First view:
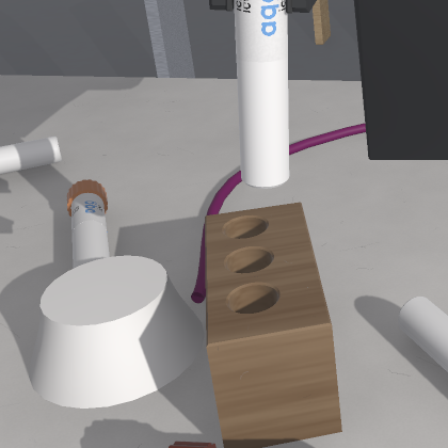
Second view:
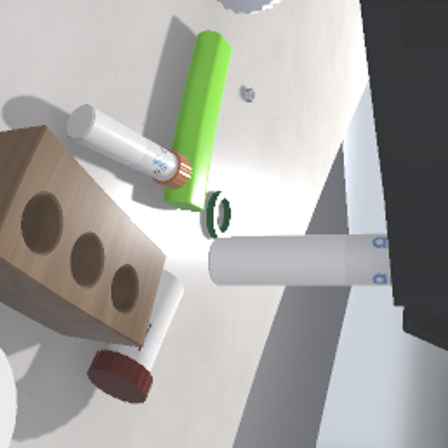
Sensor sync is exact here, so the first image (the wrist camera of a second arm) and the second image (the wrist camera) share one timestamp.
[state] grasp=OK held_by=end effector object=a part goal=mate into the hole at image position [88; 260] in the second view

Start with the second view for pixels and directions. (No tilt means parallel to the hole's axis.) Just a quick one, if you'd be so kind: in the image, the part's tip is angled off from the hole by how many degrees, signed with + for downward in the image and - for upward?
+4.3°
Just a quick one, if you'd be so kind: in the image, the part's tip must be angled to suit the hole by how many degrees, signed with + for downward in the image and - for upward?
-4.3°
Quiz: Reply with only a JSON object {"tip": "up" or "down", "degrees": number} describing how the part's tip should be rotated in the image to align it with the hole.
{"tip": "up", "degrees": 4.3}
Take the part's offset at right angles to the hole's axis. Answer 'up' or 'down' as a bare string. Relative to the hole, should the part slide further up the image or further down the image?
down
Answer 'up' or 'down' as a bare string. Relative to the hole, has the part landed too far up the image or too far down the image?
up
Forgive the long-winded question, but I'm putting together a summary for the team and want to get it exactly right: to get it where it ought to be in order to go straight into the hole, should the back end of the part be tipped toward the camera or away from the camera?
Toward
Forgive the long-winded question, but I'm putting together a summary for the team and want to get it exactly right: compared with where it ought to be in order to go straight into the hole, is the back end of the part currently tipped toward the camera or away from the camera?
Away
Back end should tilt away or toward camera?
toward
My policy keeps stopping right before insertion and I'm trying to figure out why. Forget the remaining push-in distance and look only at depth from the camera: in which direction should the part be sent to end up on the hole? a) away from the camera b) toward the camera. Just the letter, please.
b
